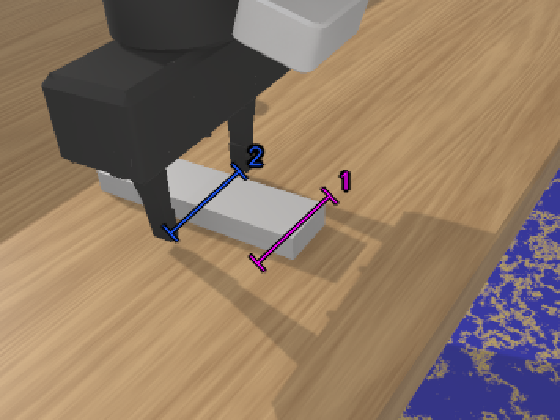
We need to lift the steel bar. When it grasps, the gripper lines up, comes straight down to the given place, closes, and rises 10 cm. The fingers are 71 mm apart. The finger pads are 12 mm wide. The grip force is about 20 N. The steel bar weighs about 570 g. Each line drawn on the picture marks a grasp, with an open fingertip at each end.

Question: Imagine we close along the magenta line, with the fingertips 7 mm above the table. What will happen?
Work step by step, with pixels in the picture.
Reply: Open fingertips: (257, 263) and (329, 195)
Way in: clear.
The fingers overlap it by 8 mm from their tips.
Width at the pads: 35 mm
Once gripped, the pads press on it head-on.
Weight: about 570 g
Center of mass: (206, 196), 62 mm horizontally from the middle of where it's gripped
That's more twist than the pads can resist.
Answer: It swings in the fingers, since they grip too far from its center of mass.
